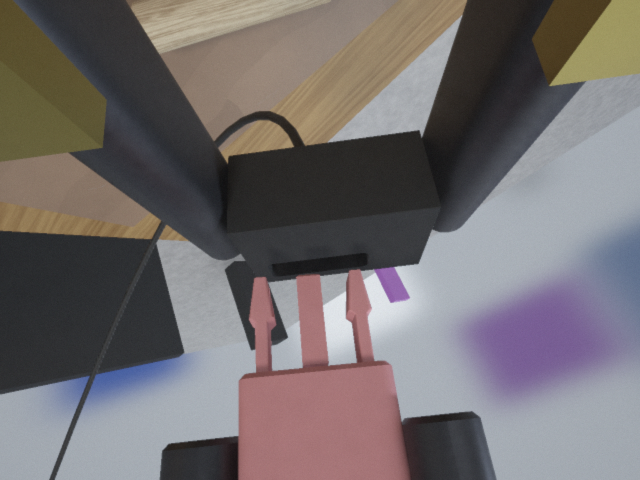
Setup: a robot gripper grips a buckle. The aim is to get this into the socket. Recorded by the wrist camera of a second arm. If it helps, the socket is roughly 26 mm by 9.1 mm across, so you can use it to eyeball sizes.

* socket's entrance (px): (318, 265)
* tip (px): (307, 280)
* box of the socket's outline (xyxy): [268, 253, 368, 276]
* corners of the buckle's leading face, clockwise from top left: (253, 277), (360, 269), (356, 282), (258, 290)
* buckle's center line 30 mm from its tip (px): (321, 437)
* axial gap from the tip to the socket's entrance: 9 mm
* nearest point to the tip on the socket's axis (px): (322, 299)
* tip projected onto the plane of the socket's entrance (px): (304, 242)
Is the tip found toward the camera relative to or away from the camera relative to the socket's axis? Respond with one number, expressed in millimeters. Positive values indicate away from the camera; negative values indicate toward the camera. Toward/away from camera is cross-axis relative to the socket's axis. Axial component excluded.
-15
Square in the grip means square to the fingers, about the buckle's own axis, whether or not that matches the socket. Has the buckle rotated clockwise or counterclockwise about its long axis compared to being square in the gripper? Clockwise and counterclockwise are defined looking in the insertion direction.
clockwise
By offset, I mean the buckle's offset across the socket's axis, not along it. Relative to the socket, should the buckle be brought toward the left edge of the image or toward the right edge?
It should be brought toward the right edge.
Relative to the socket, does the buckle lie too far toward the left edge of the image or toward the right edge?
It lies too far toward the left edge.
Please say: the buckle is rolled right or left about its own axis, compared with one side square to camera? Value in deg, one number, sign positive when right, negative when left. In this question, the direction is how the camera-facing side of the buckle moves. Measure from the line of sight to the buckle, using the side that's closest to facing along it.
2
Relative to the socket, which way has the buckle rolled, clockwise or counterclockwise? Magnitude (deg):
clockwise, 7°
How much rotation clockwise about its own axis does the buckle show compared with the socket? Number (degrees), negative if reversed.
7
